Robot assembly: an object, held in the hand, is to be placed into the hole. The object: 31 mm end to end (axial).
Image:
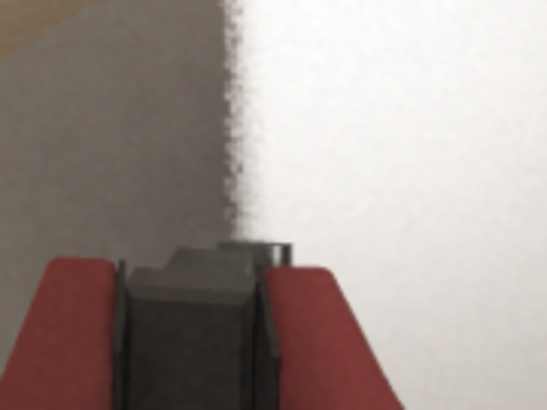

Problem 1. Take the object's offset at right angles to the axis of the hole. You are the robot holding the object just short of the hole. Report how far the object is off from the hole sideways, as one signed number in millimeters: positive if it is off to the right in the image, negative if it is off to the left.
-5 mm
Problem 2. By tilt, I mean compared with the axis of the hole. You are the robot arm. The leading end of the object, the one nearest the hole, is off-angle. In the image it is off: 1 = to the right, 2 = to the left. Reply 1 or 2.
1
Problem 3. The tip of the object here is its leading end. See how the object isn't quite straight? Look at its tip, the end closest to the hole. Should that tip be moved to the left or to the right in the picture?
Left
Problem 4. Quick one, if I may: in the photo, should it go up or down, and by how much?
Down, 3 mm
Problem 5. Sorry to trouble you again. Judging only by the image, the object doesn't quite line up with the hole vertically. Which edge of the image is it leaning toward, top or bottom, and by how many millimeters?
Top, 3 mm
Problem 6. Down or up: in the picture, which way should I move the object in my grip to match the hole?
down
